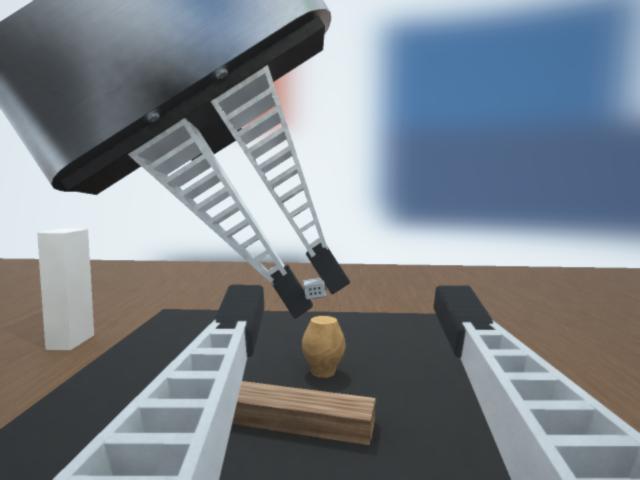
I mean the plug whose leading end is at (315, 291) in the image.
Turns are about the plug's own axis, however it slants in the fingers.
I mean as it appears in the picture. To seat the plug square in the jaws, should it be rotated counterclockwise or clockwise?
counterclockwise

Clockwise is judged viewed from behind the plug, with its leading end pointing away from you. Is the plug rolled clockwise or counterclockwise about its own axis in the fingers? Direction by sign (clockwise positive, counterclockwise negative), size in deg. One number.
-24.4

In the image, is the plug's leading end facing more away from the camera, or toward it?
toward

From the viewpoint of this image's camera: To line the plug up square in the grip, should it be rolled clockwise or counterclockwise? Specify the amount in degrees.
24.4° counterclockwise
